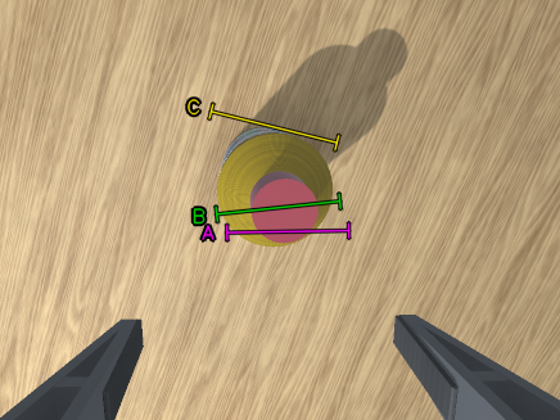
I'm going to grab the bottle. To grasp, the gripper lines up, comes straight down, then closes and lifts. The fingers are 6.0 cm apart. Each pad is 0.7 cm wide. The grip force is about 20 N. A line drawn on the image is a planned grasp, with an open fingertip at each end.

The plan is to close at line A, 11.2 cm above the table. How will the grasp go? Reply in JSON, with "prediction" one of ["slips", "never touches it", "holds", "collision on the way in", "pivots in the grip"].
{"prediction": "slips"}
